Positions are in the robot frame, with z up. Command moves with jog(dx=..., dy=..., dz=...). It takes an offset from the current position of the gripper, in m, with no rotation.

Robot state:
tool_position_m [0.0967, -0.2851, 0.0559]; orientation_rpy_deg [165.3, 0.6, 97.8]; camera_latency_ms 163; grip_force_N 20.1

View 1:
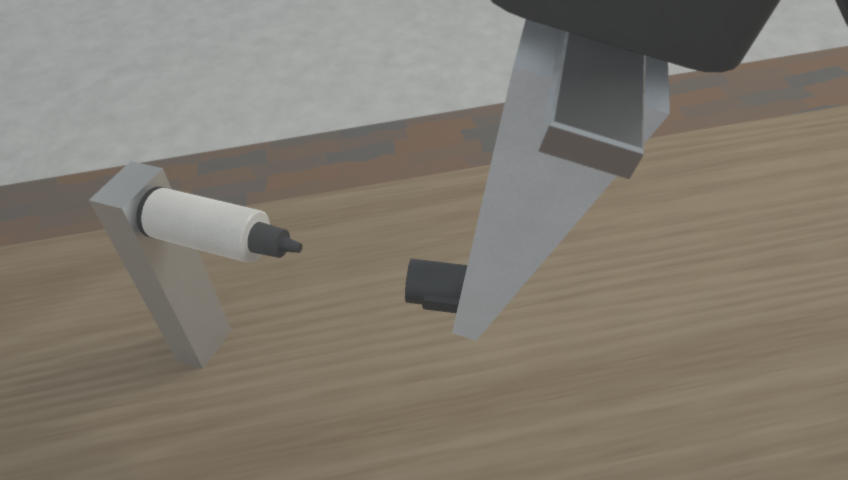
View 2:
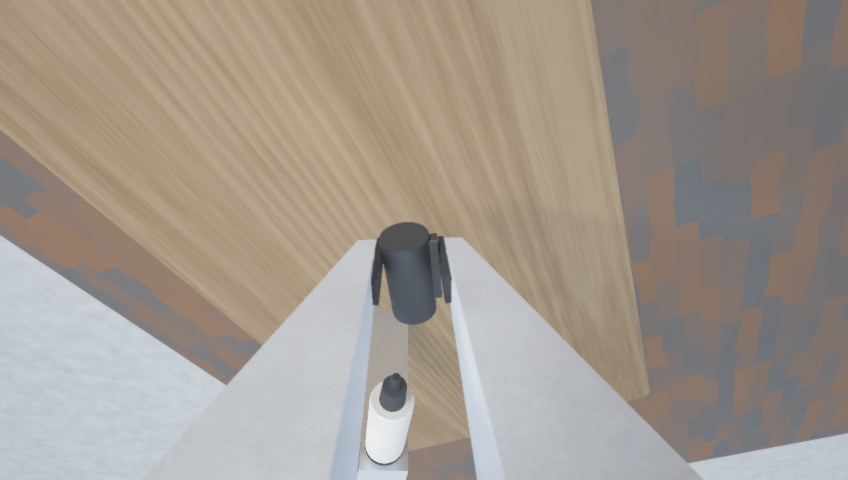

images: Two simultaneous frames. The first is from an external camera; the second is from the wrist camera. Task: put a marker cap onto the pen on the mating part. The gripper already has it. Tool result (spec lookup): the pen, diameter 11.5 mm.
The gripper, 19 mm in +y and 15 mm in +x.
jog(dx=0.0150, dy=0.0190, dz=0.0000)

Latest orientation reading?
[165.3, 0.6, 97.8]
